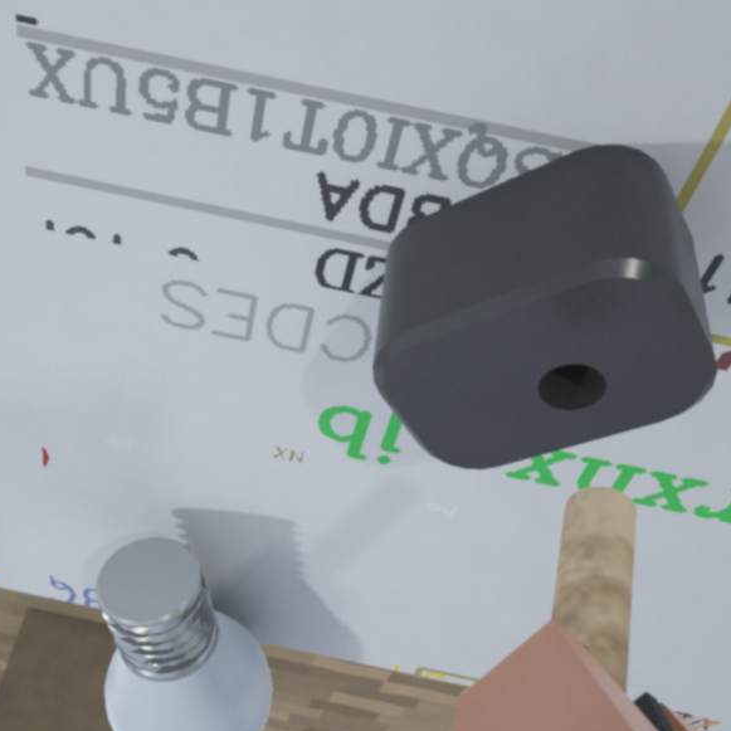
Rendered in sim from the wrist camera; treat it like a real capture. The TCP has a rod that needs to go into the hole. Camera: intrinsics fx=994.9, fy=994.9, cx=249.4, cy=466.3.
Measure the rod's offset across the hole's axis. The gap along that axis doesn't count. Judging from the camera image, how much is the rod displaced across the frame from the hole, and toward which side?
2.9 mm toward the right

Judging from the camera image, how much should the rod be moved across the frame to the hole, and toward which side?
2.9 mm toward the left

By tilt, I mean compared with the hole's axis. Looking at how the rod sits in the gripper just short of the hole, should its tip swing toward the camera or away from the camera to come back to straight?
Its tip should swing 7° toward the camera.

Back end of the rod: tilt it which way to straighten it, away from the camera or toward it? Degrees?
Away from the camera, 7°

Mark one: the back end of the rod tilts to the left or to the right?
left

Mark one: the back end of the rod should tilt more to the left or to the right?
right

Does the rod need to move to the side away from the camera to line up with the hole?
No

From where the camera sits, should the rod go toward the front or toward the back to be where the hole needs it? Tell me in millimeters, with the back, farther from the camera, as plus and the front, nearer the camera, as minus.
-2.3 mm
